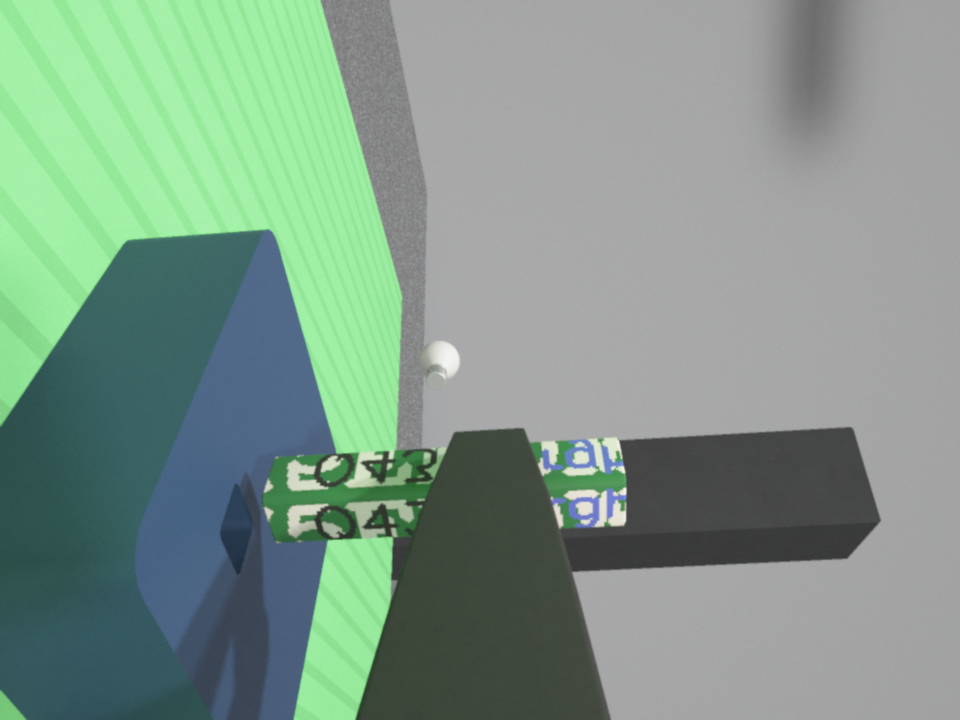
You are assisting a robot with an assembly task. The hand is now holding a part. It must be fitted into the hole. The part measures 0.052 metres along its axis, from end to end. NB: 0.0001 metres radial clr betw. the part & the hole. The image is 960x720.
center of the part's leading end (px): (275, 499)
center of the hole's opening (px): (237, 528)
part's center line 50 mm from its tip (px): (609, 481)
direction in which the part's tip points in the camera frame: [-1.00, 0.06, 0.06]
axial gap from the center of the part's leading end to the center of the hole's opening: 4.5 mm
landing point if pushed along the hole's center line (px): (246, 501)
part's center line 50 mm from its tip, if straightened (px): (609, 481)

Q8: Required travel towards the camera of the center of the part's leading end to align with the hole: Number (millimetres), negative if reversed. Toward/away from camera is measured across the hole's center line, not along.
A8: +3.6

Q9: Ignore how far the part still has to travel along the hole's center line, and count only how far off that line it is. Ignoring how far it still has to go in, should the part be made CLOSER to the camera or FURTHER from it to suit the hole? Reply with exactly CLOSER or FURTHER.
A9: CLOSER

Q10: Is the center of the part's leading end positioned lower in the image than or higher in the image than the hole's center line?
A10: higher

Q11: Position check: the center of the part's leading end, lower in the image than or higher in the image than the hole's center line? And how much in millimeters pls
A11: higher, 3.9 mm
